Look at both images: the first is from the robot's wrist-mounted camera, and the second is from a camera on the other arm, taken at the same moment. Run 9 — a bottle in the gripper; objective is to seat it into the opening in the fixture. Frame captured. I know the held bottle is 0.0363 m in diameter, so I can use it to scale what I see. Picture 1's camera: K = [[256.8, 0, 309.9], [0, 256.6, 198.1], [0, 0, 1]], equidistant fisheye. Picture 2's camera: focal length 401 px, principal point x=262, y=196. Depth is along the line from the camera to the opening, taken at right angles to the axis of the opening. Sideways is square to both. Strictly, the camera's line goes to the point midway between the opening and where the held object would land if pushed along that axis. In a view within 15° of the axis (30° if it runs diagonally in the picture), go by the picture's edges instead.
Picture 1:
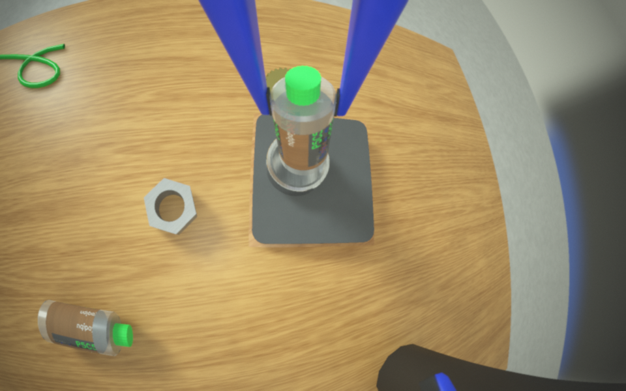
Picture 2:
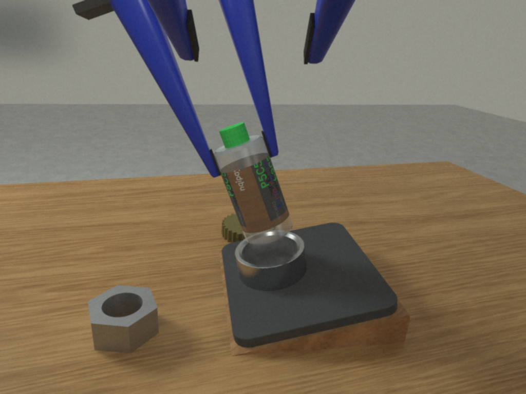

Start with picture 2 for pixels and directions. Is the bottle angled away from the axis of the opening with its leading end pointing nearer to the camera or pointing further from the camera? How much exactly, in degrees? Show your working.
If it were straight, the bottle would be seen about 61° from end-on
It's seen about 68° from end-on
Its tail end leans 68 - 61 = 7° further from the camera, so its leading end points nearer to the camera
Final answer: Nearer, 7°
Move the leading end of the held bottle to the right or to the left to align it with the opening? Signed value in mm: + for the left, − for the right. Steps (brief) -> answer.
Leading end at x=270, y=233, opening at x=269, y=247
Gap along the axis ≈ 11.3 mm
Pushed straight in, it lands at x=271, y=246
Its miss has a component of 2.7 px to the right
Scale that way ≈ 1.33 px/mm
Offset = 2.7 / 1.33 = 2.0 mm
Final answer: 2.0
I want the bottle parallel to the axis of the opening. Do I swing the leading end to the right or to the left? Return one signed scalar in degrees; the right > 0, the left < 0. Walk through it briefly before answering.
Leading end at x=270, y=233
50 mm back along its center line: x=247, y=171
If it were straight, that would be at x=260, y=170
The difference has a component of 13.2 px to the left
At about 1.44 px/mm, that's 13.2 / 1.44 = 9.2 mm
Its tail end leans asin(9.2 / 50) = 11° that way, so its leading end points to the right
Final answer: -11
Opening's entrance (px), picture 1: x=298, y=159
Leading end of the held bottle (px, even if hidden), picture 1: x=303, y=155
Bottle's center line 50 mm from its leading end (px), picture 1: x=303, y=115
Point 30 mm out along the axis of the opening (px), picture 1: x=305, y=146
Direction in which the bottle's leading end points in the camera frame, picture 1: [-0.02, 0.32, 0.95]
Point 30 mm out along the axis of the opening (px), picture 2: x=263, y=211
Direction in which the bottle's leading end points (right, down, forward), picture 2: [0.32, 0.90, 0.29]
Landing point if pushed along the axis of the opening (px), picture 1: x=301, y=159
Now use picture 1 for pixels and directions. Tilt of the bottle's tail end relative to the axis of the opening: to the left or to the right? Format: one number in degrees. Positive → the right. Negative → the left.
-12
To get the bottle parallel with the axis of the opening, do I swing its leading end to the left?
Yes
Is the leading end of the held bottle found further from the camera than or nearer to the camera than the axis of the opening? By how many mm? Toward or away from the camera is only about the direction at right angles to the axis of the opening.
Further, 1.0 mm
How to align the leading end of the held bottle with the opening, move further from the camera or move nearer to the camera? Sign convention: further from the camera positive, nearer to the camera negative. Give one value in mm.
-1.0
